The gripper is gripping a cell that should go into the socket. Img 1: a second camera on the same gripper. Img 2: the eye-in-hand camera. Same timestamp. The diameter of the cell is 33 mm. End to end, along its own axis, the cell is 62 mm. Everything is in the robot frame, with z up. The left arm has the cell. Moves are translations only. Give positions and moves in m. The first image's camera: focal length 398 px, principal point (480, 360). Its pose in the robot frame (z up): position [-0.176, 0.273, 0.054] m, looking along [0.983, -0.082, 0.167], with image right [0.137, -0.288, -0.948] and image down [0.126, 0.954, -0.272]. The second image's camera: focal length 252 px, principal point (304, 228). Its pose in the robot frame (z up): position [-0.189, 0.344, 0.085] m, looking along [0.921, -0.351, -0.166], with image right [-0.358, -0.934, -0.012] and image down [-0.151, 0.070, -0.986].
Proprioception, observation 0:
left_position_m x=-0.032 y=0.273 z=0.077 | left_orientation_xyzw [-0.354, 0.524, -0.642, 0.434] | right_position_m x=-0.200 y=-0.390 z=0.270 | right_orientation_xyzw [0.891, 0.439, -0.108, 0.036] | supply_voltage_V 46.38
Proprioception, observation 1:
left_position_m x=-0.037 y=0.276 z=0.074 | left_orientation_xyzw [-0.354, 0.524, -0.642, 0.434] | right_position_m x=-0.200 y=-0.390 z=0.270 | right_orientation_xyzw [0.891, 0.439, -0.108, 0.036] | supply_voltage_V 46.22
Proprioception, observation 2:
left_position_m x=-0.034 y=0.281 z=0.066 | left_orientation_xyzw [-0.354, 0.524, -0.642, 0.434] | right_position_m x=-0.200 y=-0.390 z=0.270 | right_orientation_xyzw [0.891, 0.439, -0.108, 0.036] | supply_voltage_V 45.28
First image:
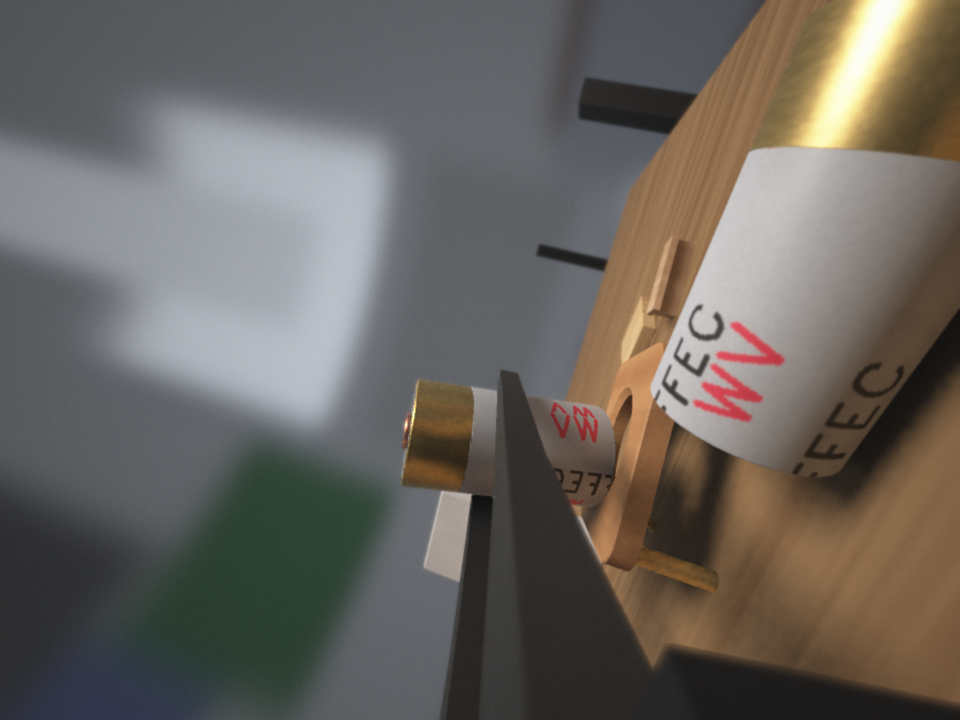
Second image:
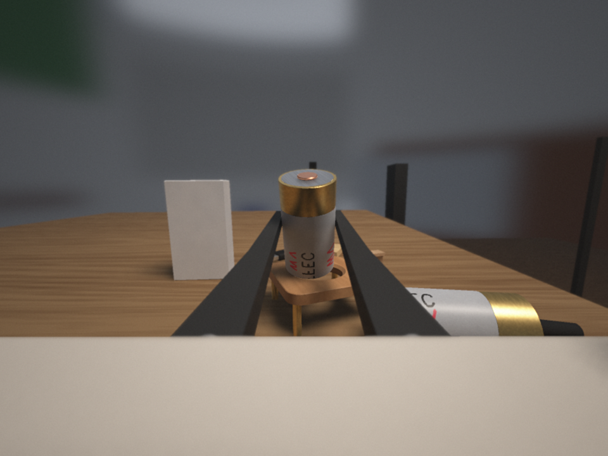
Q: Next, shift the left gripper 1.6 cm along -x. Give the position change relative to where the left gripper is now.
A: x=-0.016 y=0.000 z=0.000
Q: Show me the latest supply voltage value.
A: 45.28 V
